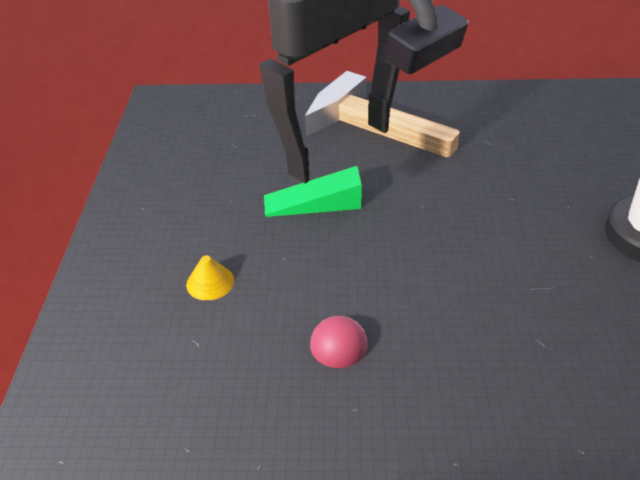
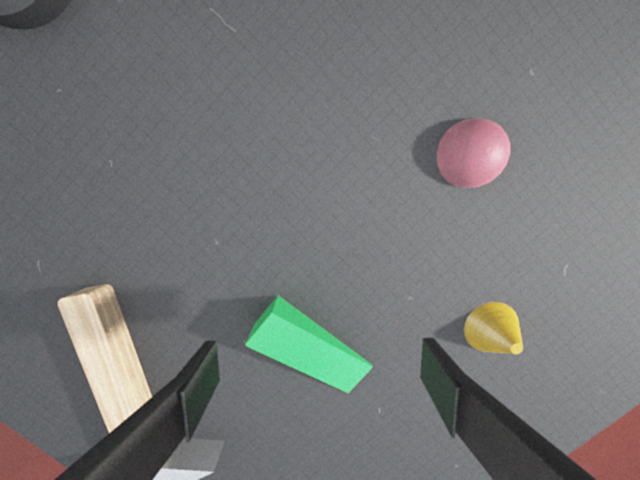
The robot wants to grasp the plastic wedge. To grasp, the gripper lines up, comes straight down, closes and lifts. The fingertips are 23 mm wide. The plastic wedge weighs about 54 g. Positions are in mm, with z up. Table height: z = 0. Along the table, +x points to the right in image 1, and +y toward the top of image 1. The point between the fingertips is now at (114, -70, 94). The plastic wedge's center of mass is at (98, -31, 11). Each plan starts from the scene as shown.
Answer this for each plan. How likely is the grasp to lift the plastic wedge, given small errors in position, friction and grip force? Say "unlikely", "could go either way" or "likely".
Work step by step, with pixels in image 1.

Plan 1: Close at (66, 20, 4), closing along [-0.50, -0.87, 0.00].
Open fingertips: (272, 196) and (319, 147)
Their height above the table: 4 mm
Way in: a finger hits the plastic wedge at (280, 196).
Answer: unlikely

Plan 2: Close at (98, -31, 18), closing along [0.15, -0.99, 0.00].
Open fingertips: (317, 161) and (332, 220)
Their height above the table: 18 mm
Way in: clear.
The fingers overlap it by 8 mm from their tips.
Width at the pads: 33 mm
Once gripped, the pads press on it head-on.
Weight: about 54 g
Center of mass: (324, 194), 0 mm horizontally from the middle of where it's gripped
The pads can hold that.
Answer: likely

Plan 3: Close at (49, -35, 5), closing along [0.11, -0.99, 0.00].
Open fingertips: (276, 173) and (283, 233)
Their height above the table: 5 mm
Way in: clear.
The fingers overlap it by 6 mm from their tips.
Width at the pads: 32 mm
Once gripped, the pads press on it head-on.
Weight: about 54 g
Center of mass: (324, 194), 47 mm horizontally from the middle of where it's gripped
The pads can hold that.
Answer: likely

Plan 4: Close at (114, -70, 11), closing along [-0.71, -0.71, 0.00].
Open fingertips: (305, 242) and (374, 194)
Their height above the table: 11 mm
Way in: clear.
The fingers overlap it by 22 mm from their tips.
They meet a corner or a slope.
That's too steep for friction to hold.
Answer: unlikely

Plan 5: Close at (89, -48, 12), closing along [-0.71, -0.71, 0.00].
Open fingertips: (281, 227) and (350, 181)
Their height above the table: 12 mm
Way in: a finger hits the plastic wedge at (356, 170).
Answer: unlikely
